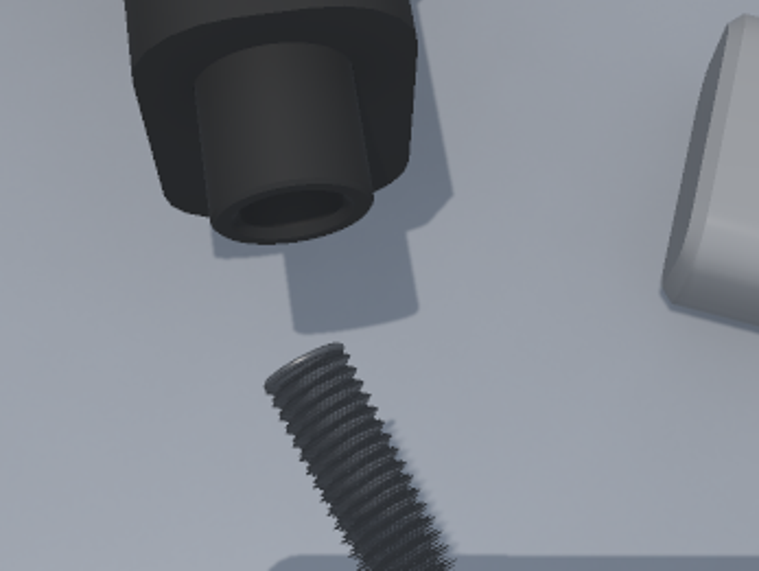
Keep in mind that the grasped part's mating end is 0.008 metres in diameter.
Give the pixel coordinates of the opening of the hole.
(293, 215)
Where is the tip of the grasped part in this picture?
(302, 363)
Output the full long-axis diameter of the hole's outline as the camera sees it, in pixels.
107 px
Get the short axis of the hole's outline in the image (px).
39 px
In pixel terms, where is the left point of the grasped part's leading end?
(262, 385)
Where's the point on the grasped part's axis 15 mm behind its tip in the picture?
(384, 522)
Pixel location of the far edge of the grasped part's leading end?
(302, 373)
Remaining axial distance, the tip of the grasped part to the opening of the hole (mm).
13 mm
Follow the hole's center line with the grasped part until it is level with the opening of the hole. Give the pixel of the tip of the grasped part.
(283, 227)
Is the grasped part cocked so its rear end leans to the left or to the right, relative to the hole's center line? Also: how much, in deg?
right, 19°
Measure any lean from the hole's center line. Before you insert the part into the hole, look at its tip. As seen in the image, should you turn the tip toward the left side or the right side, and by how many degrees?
The right side, 19 degrees
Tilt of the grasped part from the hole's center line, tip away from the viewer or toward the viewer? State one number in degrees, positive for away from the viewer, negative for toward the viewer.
-5
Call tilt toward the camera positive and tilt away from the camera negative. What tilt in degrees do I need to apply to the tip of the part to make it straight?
-5°
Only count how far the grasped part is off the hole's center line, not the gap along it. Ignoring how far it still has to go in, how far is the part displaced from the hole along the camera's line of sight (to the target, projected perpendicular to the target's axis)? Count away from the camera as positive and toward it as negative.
+3 mm
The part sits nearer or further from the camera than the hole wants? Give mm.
Further, 3 mm.
